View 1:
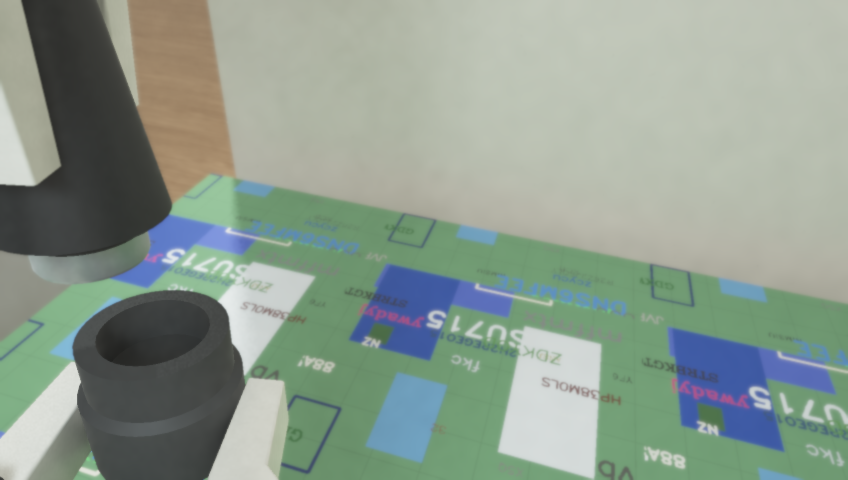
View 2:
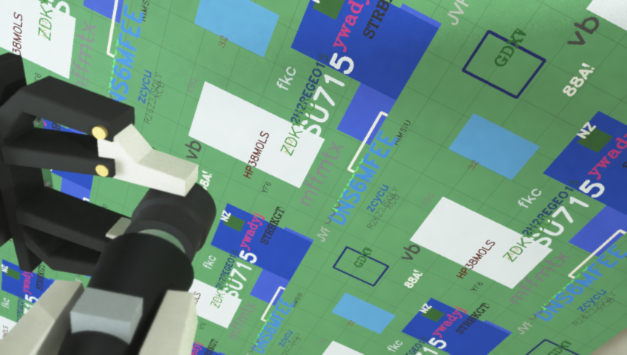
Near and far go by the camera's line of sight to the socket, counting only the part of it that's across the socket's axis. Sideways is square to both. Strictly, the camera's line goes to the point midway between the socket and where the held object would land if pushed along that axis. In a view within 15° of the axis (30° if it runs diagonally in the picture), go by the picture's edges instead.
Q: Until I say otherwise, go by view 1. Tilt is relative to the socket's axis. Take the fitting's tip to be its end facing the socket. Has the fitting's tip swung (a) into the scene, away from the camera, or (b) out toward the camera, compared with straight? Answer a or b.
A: b
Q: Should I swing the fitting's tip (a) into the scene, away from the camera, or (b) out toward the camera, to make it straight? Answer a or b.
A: a
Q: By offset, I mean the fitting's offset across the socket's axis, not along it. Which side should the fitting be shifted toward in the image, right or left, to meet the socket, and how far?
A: Right, 6.6 mm
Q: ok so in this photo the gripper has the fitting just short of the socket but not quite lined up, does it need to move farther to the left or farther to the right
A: farther to the right
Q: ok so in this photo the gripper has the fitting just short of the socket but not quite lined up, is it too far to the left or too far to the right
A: too far to the left
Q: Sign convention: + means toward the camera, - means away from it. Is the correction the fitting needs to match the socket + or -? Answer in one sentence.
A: The correction is +.
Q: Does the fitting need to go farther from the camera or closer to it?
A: Closer to the camera, by 9.5 mm.
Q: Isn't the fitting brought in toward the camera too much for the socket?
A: No
